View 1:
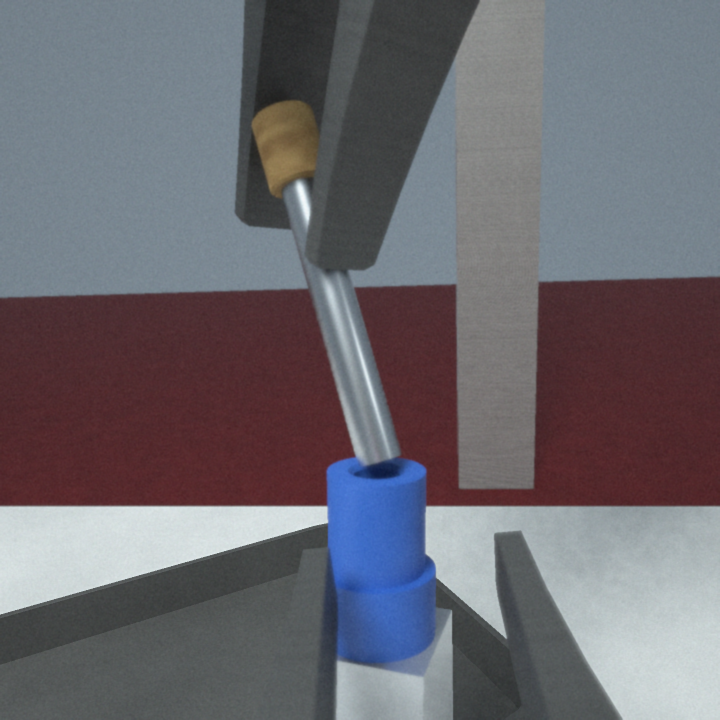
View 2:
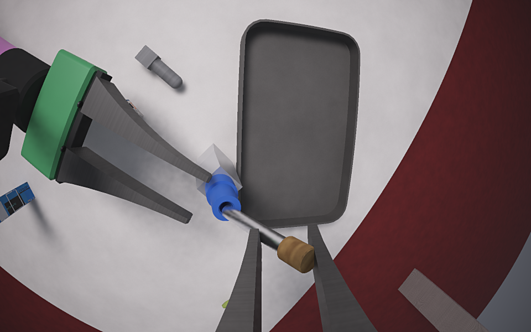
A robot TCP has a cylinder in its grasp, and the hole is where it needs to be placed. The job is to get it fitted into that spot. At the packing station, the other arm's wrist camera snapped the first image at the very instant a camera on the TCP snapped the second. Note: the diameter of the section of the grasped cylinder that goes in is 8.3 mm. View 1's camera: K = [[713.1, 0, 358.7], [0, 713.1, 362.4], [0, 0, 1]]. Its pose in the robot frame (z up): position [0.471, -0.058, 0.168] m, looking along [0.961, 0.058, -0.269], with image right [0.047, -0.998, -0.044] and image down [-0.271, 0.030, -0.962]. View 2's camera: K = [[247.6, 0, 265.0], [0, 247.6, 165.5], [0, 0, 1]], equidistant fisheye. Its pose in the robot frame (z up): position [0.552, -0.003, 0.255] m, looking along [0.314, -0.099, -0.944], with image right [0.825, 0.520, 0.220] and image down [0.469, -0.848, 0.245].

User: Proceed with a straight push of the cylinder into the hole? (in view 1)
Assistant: Not yet. Tilt the cylinder's back end 16 degrees to the right and 14 degrees toward the viewer, pivoting on its tip. Move the cylinder 0.7 mm to the left and 0.7 mm toward the viewer. Then slide it straight in.

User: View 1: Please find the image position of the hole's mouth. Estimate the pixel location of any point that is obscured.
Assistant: [376, 470]

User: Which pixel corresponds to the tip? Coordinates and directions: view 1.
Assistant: [380, 460]

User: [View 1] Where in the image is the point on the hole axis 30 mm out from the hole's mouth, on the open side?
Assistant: [376, 307]

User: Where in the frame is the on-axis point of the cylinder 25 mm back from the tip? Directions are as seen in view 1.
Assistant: [343, 331]

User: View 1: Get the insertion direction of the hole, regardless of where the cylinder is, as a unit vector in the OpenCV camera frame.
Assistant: [0.01, 0.99, 0.16]

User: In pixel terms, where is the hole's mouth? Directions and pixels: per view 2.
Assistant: [226, 208]

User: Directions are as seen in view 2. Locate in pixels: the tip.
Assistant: [227, 211]

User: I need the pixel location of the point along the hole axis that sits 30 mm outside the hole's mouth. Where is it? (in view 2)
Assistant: [236, 236]

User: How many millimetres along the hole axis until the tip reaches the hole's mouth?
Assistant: 1.7 mm

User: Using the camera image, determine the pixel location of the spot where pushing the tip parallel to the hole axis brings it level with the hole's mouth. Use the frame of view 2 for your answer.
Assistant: [227, 210]

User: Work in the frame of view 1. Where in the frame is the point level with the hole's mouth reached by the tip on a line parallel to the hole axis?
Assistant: [380, 469]
